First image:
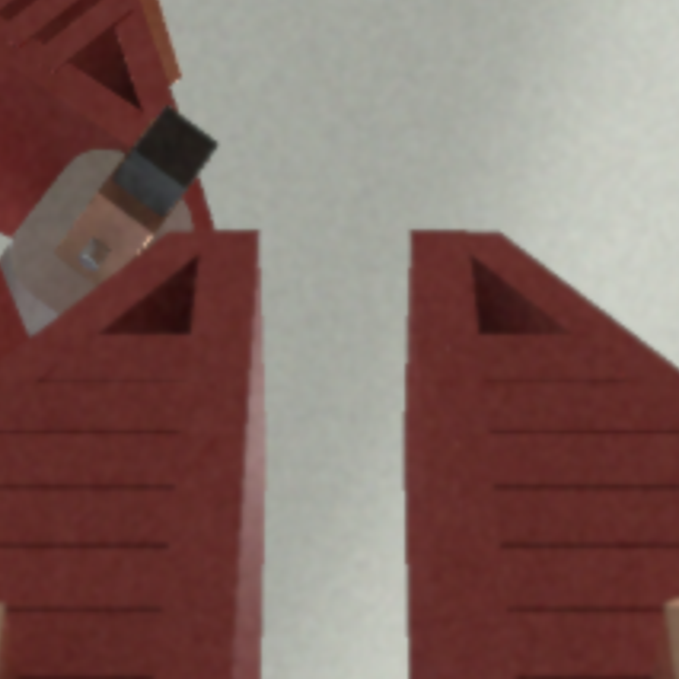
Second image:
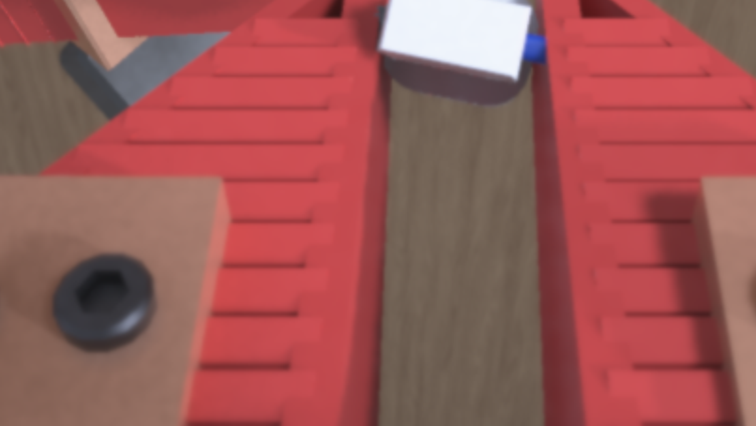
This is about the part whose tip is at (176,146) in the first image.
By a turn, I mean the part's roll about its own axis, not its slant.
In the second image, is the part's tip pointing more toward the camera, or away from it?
Away
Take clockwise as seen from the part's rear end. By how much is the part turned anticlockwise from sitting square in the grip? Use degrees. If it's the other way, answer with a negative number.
-12
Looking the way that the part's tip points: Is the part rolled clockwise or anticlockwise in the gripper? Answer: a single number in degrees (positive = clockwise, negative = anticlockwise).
12
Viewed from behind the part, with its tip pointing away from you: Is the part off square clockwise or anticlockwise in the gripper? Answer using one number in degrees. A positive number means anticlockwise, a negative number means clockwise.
-12
